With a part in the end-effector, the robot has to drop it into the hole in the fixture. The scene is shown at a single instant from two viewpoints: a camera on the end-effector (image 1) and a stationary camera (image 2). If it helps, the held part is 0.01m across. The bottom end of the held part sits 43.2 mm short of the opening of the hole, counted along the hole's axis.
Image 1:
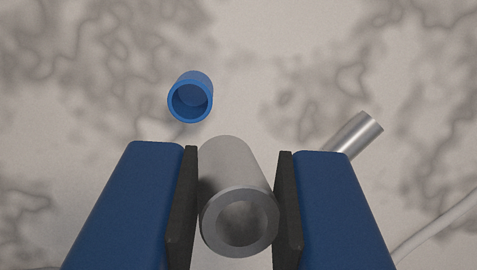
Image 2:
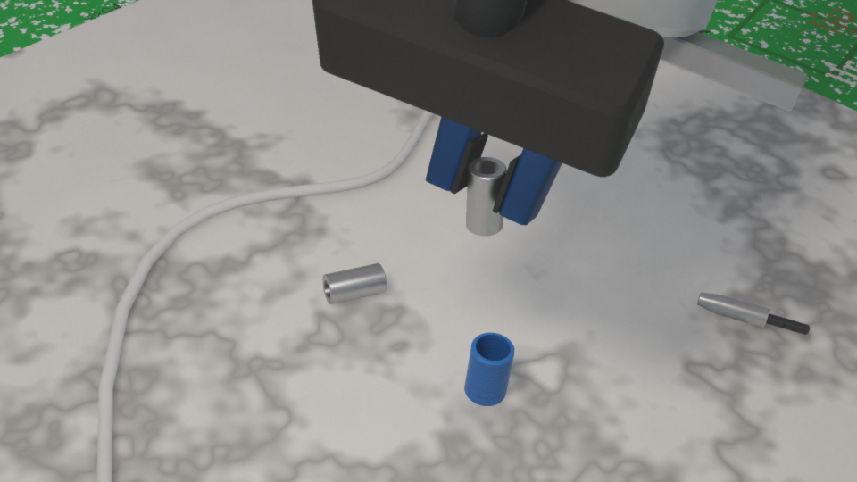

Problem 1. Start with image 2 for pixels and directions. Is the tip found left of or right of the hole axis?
Left
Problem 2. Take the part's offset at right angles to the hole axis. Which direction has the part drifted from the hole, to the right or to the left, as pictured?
It has drifted to the left.
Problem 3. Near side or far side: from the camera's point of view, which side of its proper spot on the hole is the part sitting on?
Far side
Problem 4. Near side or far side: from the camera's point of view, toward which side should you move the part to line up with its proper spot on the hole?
Near side
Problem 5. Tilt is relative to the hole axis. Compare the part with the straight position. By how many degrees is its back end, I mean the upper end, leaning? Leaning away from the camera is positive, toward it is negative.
+2°
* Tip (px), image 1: (224, 163)
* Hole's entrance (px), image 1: (189, 101)
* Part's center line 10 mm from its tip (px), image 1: (232, 190)
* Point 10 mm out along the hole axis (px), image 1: (186, 110)
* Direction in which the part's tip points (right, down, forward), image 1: [-0.15, -0.31, 0.94]
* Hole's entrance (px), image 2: (493, 347)
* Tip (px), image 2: (484, 224)
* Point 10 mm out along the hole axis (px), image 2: (497, 324)
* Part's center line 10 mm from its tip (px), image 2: (485, 194)
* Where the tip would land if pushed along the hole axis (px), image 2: (466, 333)
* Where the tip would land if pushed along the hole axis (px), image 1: (221, 105)
